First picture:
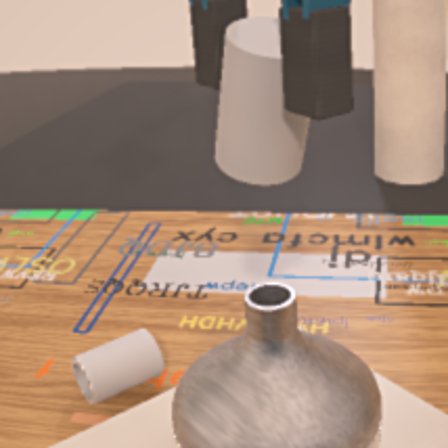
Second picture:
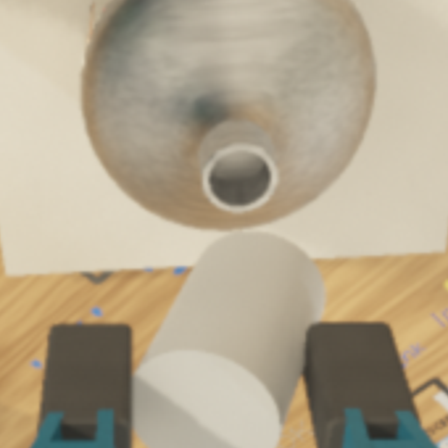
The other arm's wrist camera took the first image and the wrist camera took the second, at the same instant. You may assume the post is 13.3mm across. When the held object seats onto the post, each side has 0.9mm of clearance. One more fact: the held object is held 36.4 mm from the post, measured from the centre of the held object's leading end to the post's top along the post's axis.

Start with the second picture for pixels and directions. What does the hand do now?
Swing the held object's rear end 18 degrees right and 4 degrees farther from the camera, pivoting on its leading end. Move the held object 1 mm farther from the camera. Then push it straight on.
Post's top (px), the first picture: (269, 295)
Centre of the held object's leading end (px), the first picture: (258, 159)
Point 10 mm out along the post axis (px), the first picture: (267, 260)
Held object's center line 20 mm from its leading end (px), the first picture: (268, 82)
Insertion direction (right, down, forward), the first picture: [0.07, 0.90, 0.43]
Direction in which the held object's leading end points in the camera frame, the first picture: [-0.10, 0.75, 0.66]
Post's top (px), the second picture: (239, 179)
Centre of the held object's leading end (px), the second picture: (258, 290)
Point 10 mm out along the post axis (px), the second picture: (244, 207)
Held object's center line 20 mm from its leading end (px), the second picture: (223, 367)
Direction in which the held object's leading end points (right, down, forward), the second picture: [0.32, -0.58, 0.75]
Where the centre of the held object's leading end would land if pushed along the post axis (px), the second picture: (240, 175)
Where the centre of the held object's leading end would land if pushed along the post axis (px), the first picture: (267, 296)
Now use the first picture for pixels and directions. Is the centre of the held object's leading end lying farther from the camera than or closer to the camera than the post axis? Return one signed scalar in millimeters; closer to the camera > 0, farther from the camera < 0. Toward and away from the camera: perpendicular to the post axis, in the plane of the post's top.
0
